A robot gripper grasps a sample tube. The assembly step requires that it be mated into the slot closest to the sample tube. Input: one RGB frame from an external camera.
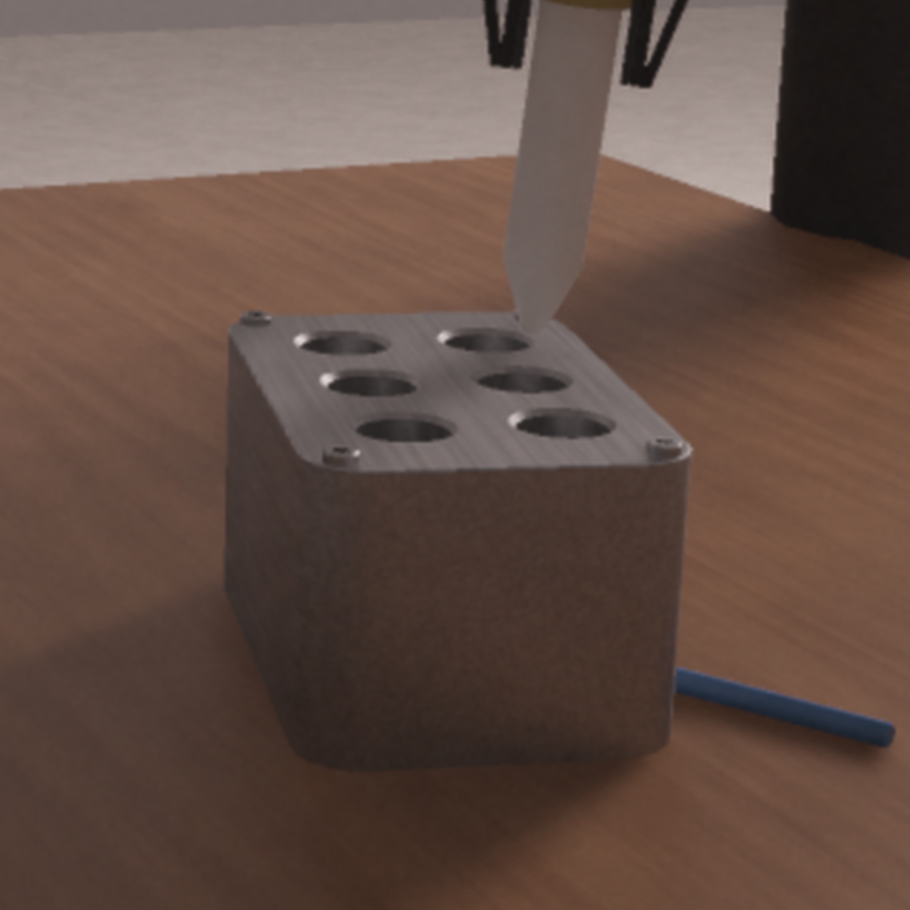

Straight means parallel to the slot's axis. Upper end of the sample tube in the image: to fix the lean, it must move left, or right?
left
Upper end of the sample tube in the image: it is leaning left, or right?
right
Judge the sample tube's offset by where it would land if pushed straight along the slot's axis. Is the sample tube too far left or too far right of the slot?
right
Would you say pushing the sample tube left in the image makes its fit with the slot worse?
No
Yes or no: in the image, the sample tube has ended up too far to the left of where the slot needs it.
No
